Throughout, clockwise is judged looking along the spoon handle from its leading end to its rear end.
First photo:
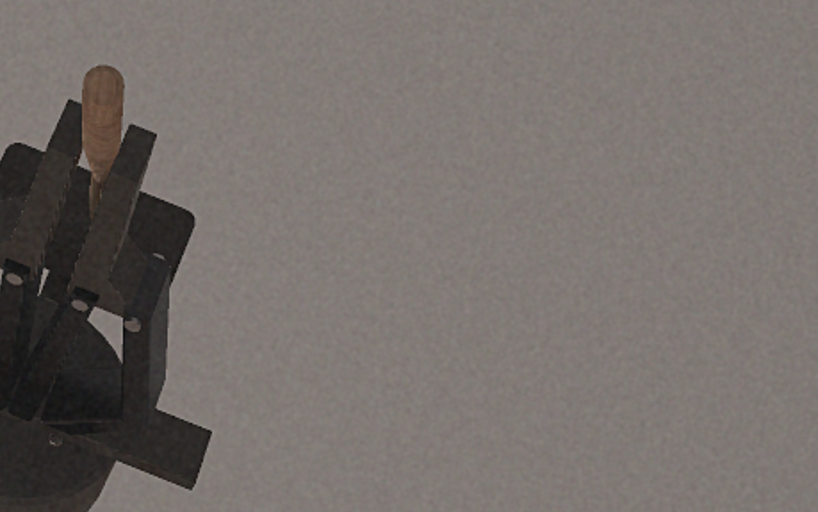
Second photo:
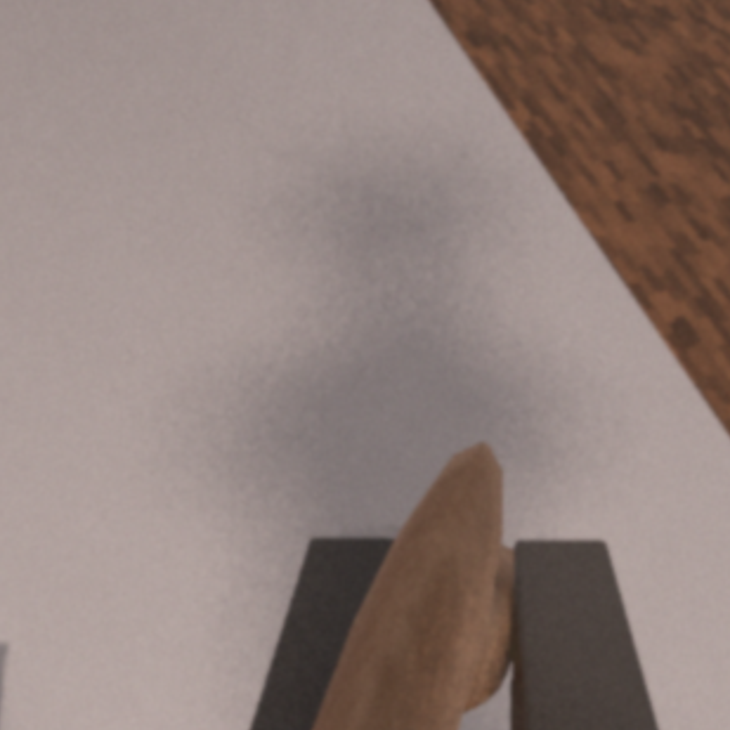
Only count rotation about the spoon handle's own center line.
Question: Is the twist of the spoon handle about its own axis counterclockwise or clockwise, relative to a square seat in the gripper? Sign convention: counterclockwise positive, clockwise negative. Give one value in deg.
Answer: 18

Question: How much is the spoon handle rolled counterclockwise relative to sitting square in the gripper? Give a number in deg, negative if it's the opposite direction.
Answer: 18

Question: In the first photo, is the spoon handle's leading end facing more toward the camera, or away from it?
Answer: Toward
